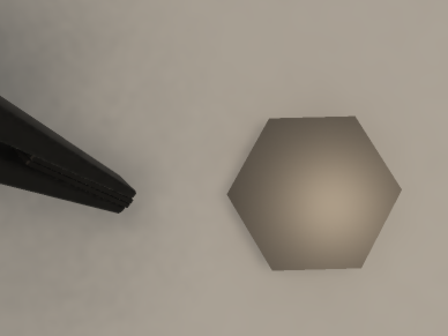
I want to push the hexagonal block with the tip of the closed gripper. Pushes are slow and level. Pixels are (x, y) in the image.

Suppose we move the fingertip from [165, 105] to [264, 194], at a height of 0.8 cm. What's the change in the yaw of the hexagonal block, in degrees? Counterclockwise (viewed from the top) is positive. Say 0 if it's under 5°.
11
